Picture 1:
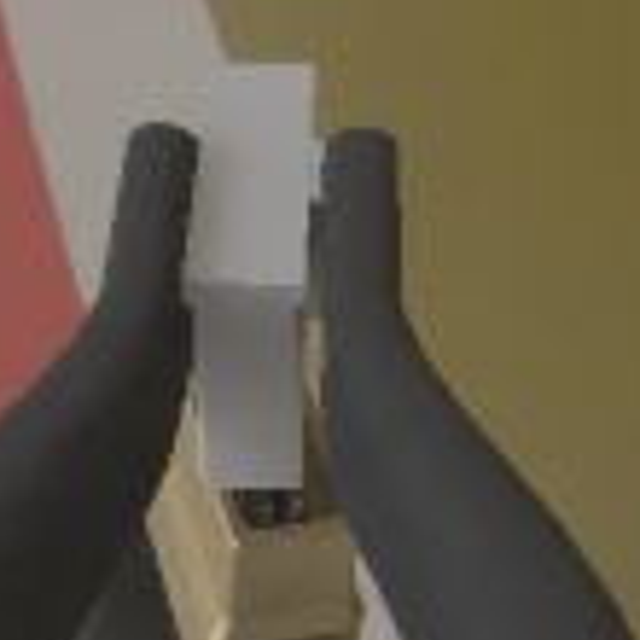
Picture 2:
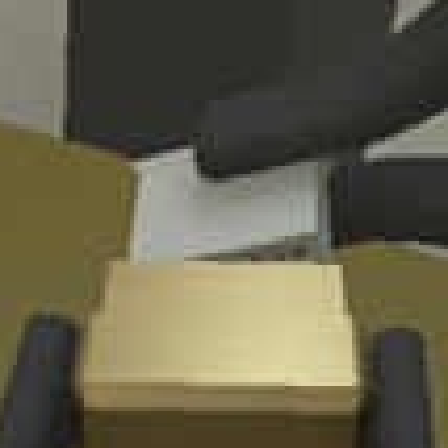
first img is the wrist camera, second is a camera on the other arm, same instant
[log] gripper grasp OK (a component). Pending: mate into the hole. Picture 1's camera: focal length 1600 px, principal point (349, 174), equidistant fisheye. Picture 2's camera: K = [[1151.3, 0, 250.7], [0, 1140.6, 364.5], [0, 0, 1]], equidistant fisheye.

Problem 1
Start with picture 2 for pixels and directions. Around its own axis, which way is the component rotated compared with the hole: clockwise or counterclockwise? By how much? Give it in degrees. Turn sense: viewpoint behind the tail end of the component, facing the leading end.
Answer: Clockwise, 17.9°
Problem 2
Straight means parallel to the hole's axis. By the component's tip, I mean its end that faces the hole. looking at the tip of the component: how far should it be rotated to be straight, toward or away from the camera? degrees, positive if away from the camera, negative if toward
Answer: -5.2°
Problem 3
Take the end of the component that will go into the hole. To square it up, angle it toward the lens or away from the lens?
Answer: Toward the lens
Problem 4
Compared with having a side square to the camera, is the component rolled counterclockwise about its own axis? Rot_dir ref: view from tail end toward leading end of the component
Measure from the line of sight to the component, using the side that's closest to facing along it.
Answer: No
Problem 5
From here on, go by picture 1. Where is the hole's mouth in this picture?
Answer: (255, 415)
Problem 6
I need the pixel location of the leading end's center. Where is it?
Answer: (258, 380)
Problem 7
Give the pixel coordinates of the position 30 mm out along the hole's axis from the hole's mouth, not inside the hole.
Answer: (284, 122)
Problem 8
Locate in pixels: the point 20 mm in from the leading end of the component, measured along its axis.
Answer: (253, 191)
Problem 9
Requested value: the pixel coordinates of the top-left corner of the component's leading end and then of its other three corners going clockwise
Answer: (221, 281), (309, 283), (301, 492), (202, 490)
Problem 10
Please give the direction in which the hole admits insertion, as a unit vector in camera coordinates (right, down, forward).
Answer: [-0.11, 0.78, 0.61]
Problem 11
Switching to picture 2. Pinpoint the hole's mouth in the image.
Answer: (226, 299)
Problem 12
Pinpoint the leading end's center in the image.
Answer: (228, 276)
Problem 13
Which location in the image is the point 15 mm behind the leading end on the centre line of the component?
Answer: (232, 198)
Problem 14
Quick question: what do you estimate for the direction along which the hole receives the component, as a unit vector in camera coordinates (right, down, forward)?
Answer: [-0.01, 0.65, -0.76]
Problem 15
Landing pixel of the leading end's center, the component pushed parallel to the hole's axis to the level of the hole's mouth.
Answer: (227, 299)
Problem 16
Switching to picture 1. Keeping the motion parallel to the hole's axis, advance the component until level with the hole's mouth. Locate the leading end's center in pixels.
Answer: (255, 417)
